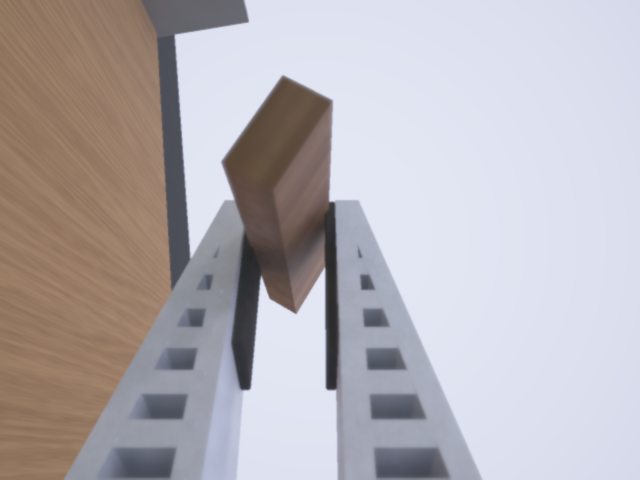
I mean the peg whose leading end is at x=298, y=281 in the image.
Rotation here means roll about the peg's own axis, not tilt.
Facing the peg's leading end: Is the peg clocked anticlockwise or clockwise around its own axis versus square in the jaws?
anticlockwise
